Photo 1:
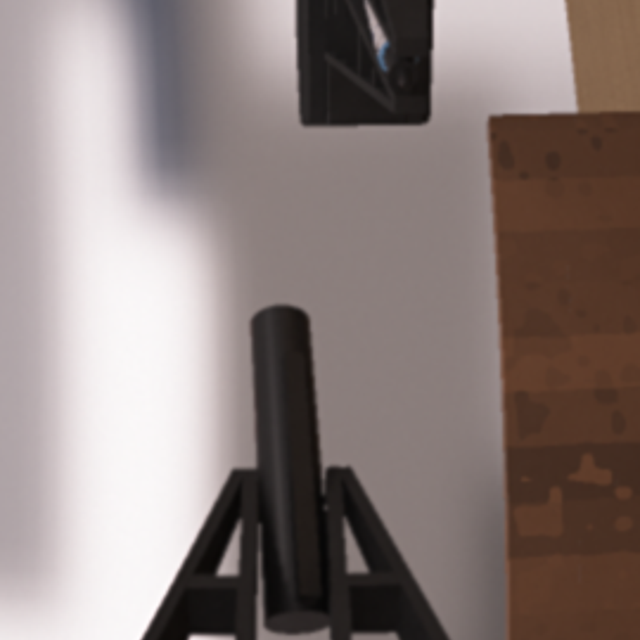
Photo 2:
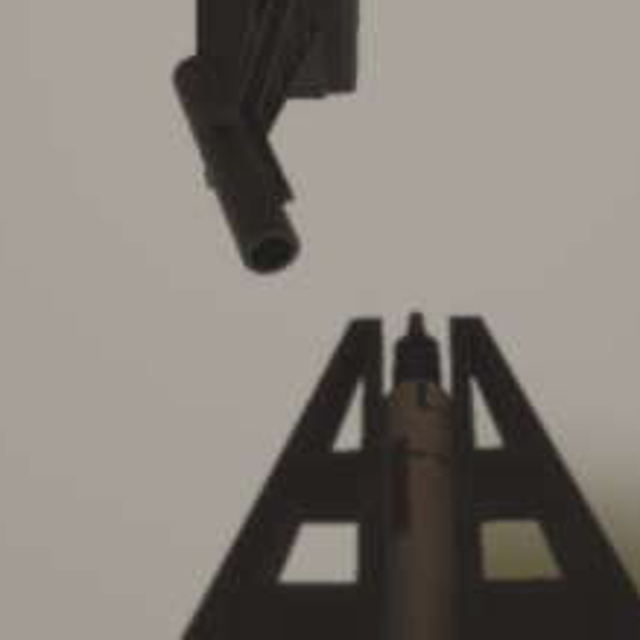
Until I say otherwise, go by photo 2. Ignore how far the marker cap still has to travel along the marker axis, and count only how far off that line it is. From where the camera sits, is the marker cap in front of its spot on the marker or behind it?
behind

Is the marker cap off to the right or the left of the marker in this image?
The left

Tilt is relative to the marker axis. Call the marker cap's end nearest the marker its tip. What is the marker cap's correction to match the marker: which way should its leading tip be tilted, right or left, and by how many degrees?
Left, 20 degrees
